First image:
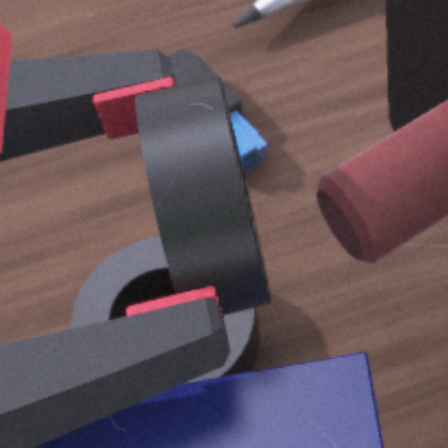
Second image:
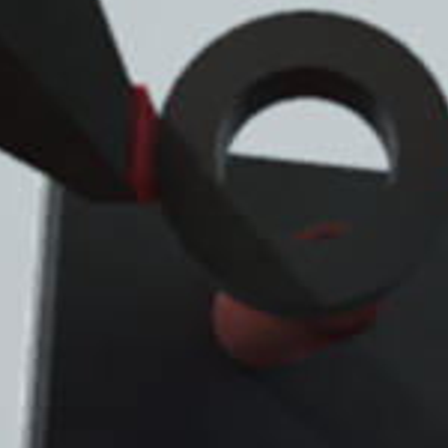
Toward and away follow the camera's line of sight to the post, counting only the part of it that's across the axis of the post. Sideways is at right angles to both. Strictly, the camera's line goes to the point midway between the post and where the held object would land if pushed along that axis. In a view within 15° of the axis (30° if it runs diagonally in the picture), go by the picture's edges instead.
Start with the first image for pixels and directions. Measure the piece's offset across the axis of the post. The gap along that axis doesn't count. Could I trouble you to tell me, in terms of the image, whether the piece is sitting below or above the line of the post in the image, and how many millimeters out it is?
Above, 15.9 mm
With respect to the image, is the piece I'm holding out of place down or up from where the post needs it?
up
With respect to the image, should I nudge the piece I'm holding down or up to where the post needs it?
down
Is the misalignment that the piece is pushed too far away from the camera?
No
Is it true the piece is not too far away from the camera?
Yes
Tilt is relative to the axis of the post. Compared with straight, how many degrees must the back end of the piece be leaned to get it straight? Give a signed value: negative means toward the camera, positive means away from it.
-13°
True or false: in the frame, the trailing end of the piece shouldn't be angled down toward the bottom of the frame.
False
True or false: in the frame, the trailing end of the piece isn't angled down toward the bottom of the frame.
True
